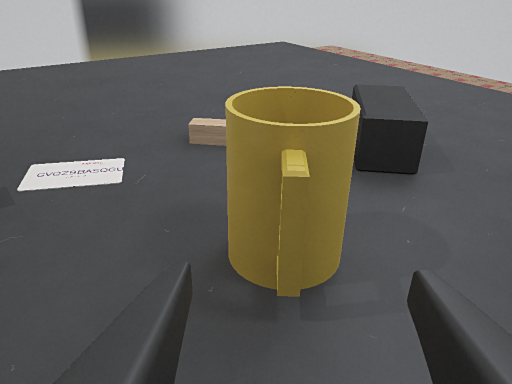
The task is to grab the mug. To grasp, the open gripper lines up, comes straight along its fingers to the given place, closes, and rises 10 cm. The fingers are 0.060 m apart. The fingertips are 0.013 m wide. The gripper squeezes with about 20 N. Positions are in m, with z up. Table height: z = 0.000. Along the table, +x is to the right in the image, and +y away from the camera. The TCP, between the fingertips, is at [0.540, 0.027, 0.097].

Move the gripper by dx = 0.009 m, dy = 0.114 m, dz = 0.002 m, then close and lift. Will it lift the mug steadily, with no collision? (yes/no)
yes
